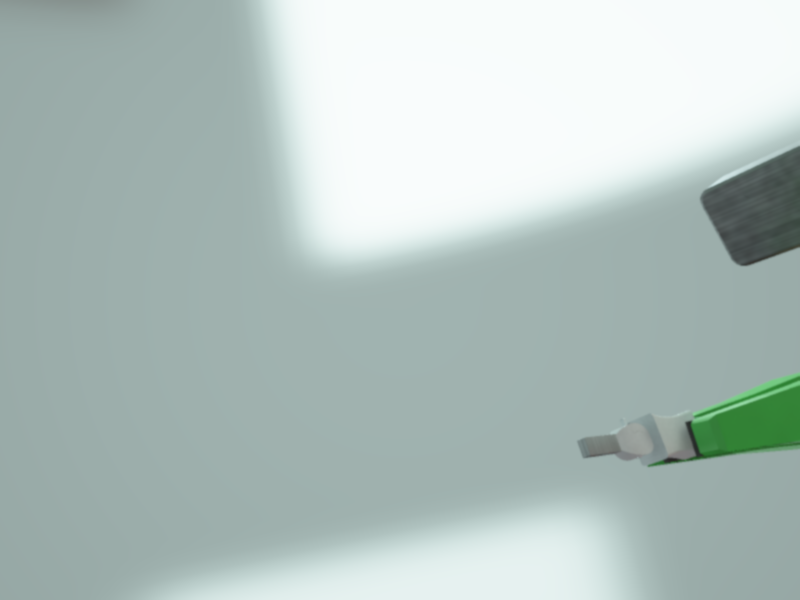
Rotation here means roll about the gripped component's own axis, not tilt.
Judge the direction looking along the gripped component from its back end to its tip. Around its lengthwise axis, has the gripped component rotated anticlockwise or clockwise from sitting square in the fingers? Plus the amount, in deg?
clockwise, 7 degrees
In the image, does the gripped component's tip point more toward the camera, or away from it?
toward
